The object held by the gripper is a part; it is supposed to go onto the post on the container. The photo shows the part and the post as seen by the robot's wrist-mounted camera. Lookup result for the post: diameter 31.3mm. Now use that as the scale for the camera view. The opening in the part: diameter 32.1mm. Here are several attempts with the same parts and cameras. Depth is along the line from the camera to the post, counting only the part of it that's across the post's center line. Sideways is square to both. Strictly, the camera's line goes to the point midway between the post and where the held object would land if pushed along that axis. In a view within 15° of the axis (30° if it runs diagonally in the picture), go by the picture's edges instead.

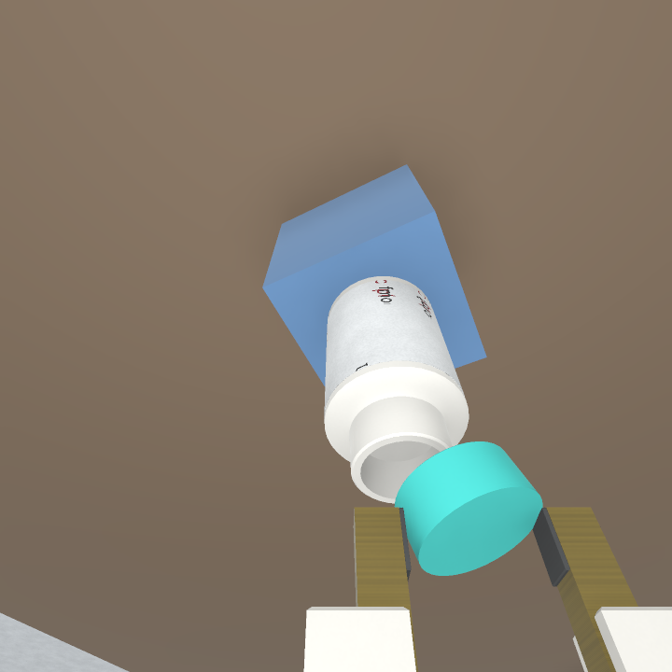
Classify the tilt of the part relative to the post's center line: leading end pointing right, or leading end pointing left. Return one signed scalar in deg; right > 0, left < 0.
-16
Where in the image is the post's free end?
(403, 471)

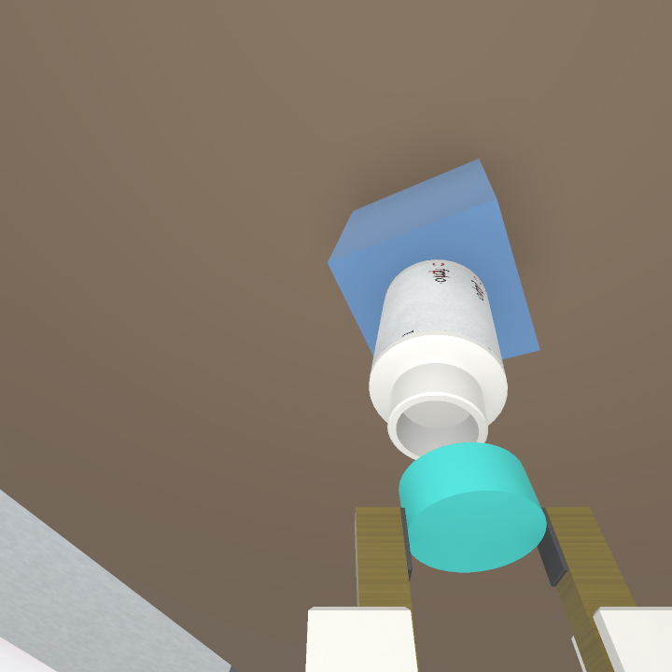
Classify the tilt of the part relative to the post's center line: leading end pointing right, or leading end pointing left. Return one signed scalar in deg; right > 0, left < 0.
-10
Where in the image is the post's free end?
(436, 431)

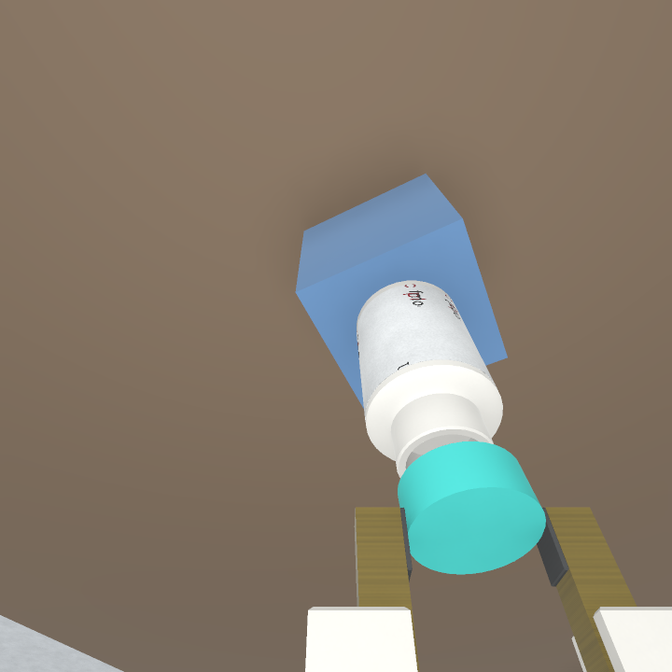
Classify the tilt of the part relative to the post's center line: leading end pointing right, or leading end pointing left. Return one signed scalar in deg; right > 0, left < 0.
-2
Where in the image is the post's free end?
(446, 464)

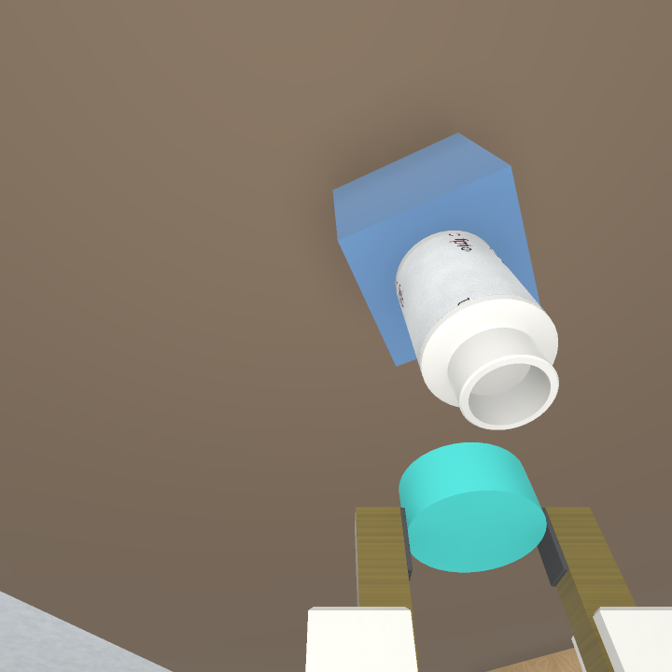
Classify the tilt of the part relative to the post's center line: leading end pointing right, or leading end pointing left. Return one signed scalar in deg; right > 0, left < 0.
2
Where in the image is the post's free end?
(509, 395)
